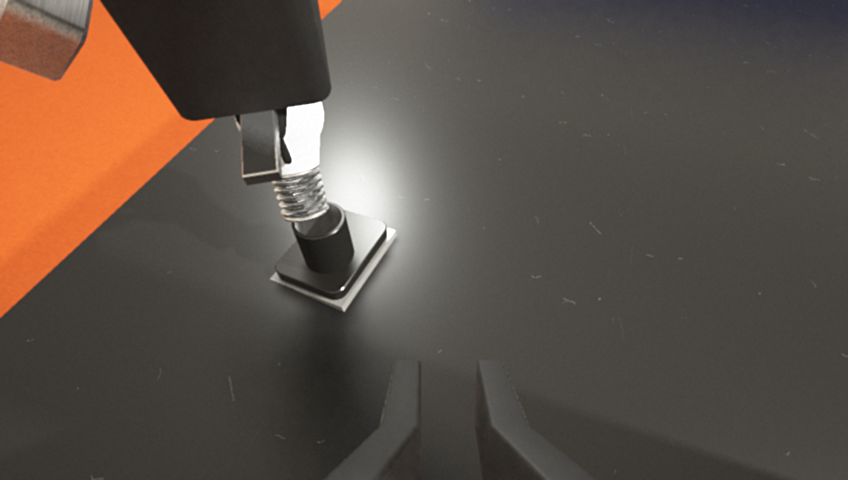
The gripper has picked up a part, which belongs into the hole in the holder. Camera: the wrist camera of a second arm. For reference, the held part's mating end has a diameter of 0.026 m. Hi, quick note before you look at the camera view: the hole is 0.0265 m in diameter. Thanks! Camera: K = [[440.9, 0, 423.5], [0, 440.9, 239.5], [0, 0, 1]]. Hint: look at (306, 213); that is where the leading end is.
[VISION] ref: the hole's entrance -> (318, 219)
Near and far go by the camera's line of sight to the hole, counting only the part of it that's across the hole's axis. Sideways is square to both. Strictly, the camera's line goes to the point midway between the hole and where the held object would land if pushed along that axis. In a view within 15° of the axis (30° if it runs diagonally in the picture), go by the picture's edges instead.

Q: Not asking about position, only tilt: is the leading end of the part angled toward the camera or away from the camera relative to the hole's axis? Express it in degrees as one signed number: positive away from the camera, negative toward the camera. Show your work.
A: If it were straight, the part would be seen about 49° from end-on
It's seen about 72° from end-on
Its rear end leans 72 - 49 = 23° away from the camera, so its leading end points toward the camera
So: -23
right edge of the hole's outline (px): (341, 212)
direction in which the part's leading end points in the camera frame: [0.13, 0.90, 0.41]
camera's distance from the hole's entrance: 25.5 cm
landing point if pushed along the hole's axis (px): (308, 221)
